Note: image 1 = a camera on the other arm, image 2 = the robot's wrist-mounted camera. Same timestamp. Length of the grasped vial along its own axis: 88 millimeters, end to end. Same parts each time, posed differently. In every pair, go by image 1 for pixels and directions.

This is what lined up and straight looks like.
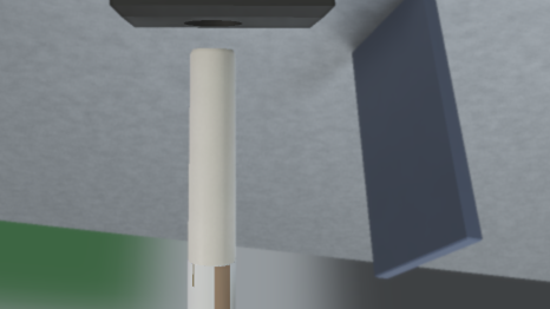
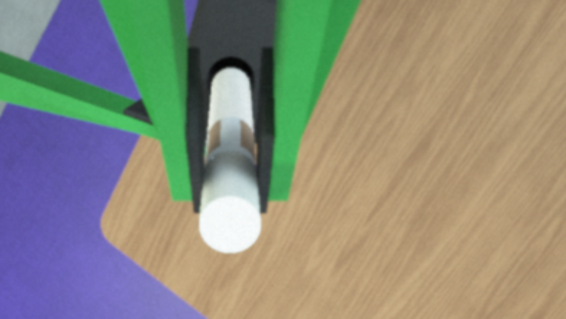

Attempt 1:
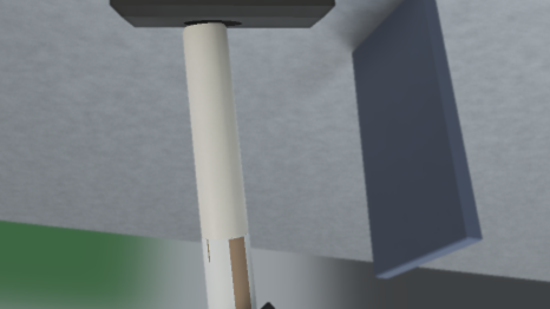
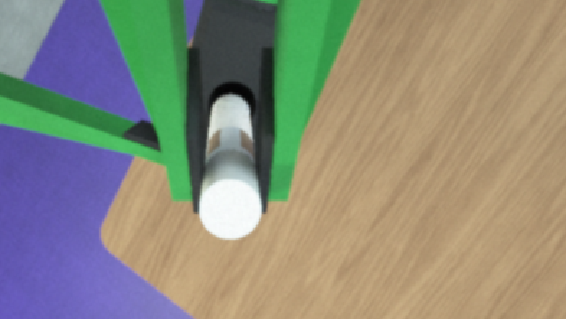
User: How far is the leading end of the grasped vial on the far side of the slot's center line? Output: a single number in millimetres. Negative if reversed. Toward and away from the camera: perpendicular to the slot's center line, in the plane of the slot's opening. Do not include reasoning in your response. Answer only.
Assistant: +0.1
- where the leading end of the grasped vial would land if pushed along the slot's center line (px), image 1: (204, 23)

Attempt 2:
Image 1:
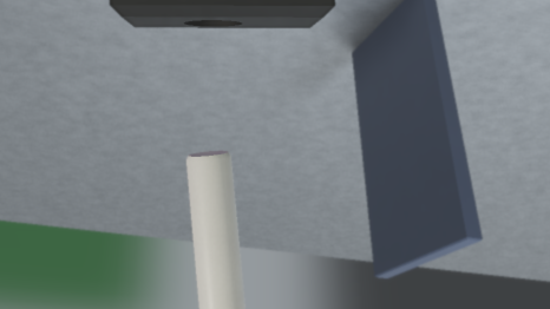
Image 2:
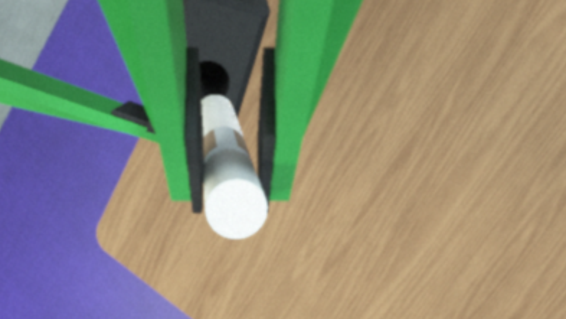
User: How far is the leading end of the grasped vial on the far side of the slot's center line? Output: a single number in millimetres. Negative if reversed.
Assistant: +3.1
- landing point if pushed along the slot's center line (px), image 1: (209, 24)

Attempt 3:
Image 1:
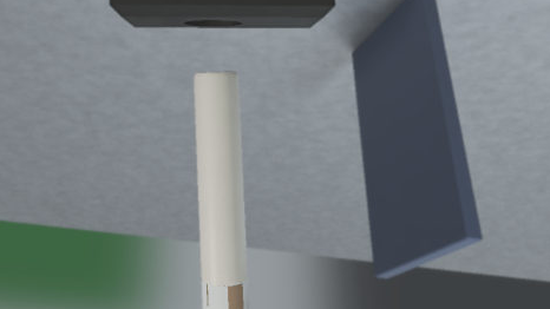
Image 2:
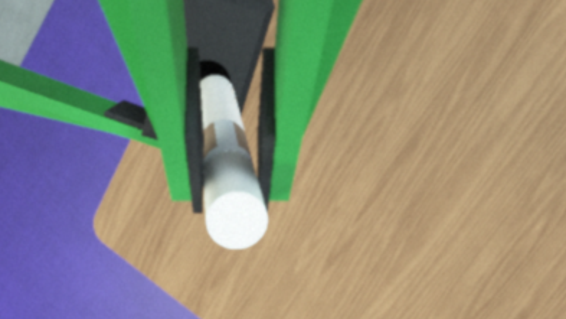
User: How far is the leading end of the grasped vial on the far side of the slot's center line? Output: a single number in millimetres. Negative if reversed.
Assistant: +2.2
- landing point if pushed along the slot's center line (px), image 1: (216, 24)

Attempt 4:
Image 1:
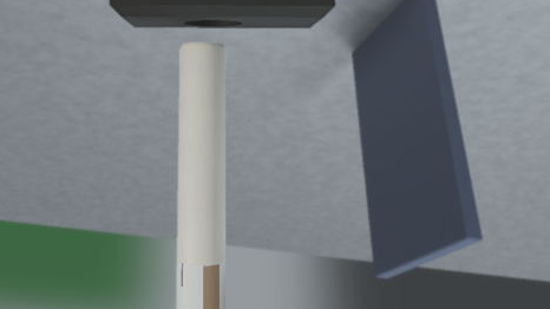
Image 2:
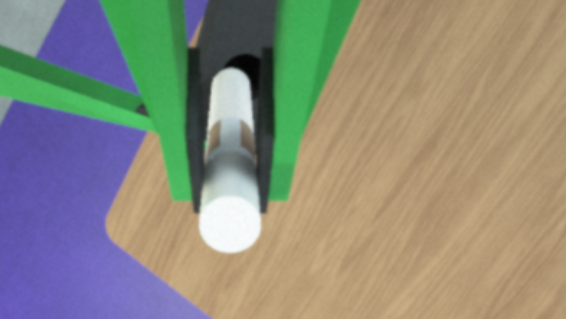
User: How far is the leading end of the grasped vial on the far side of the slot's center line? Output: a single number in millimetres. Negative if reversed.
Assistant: -3.3
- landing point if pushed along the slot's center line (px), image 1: (202, 21)
